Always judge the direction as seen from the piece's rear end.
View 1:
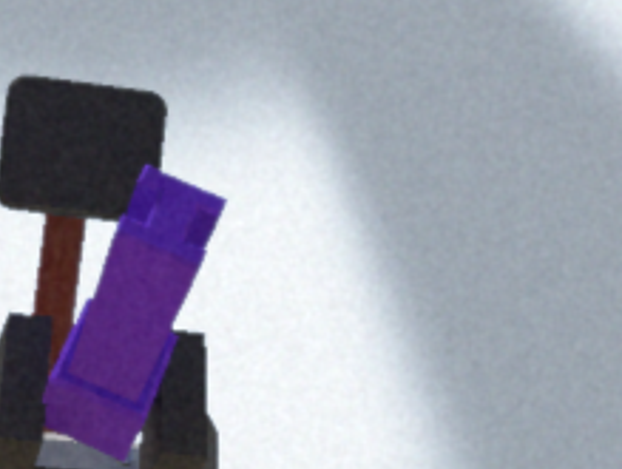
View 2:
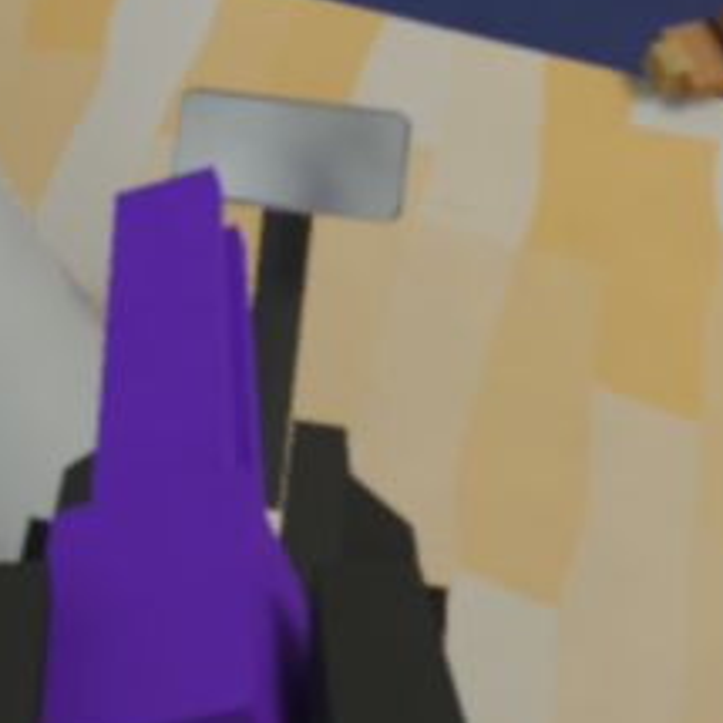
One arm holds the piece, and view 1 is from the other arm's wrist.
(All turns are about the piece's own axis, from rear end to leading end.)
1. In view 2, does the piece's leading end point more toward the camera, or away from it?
Away
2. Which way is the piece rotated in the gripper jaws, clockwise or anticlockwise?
Anticlockwise
